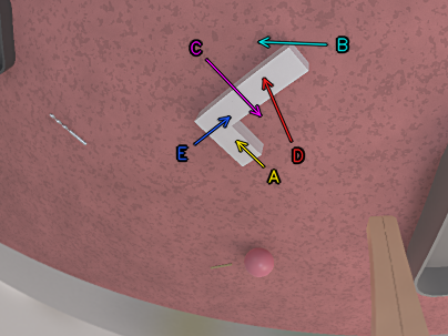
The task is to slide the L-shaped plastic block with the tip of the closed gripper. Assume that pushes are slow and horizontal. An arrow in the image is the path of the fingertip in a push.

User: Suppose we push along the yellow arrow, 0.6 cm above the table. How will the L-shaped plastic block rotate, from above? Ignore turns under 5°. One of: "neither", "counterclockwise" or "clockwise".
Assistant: clockwise
